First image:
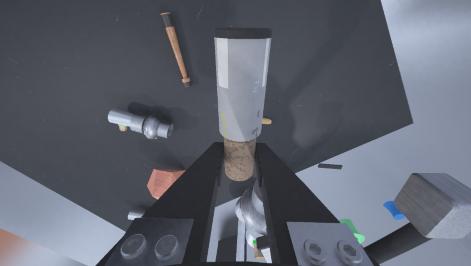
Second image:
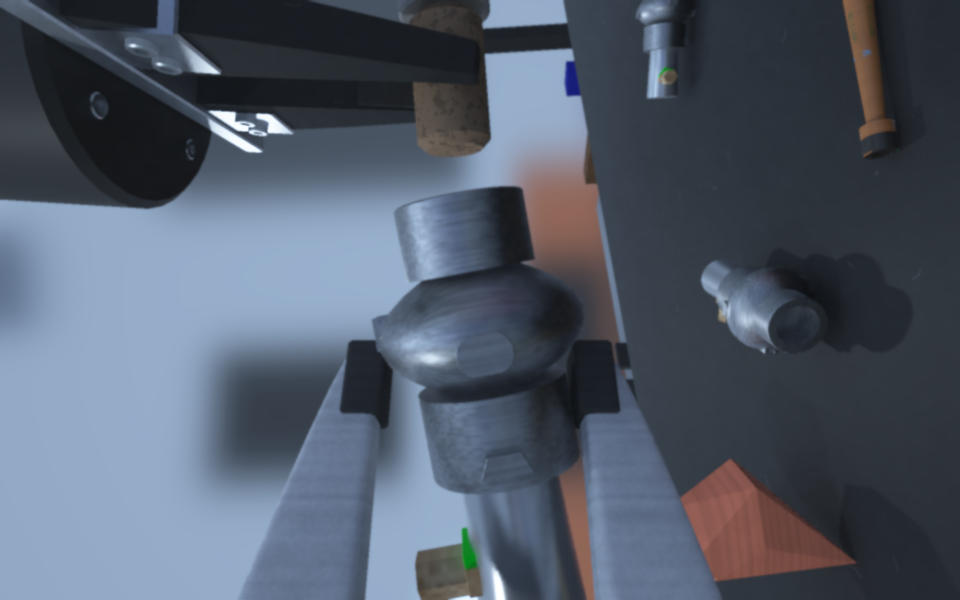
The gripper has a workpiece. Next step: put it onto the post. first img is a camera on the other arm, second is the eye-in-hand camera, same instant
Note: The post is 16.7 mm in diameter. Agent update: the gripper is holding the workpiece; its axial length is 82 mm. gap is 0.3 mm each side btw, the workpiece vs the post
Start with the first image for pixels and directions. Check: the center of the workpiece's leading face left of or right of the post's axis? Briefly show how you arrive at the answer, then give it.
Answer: Leading end at (272, 188), post at (238, 172)
Gap along the axis ≈ 14.9 mm
Pushed straight on, it lands at (275, 172)
Its miss has a component of 36.6 px right
Scale that way ≈ 1.69 px/mm
Offset = 36.6 / 1.69 = 21.7 mm
Answer: right
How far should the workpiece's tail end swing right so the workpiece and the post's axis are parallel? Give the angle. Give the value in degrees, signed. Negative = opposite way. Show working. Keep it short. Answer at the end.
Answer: Leading end at (272, 188)
50 mm back along its center line: (261, 221)
If it were straight, that would be at (264, 228)
The difference has a component of 3.4 px left
At about 1.24 px/mm, that's 3.4 / 1.24 = 2.7 mm
Its tail end leans asin(2.7 / 50) = 3° that way, so its leading end points right
Answer: 3
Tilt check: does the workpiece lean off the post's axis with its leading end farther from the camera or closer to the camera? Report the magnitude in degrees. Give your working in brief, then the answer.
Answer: Leading end at (272, 188)
50 mm back along its center line: (261, 221)
If it were straight, that would be at (264, 228)
The difference has a component of 5.9 px farther from the camera
At about 1.2 px/mm, that's 5.9 / 1.2 = 4.9 mm
Its tail end leans asin(4.9 / 50) = 6° that way, so its leading end points closer to the camera
Answer: closer, 6 degrees
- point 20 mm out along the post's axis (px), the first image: (238, 193)
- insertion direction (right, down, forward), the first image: [0.01, -0.83, -0.55]
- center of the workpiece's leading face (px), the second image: (458, 200)
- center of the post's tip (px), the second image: (455, 150)
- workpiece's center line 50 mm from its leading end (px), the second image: (505, 459)
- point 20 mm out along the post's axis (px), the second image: (461, 238)
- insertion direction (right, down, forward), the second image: [-0.08, -1.00, -0.02]
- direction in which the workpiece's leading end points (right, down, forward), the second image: [-0.18, -0.98, -0.06]
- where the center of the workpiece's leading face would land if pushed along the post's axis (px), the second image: (451, 120)
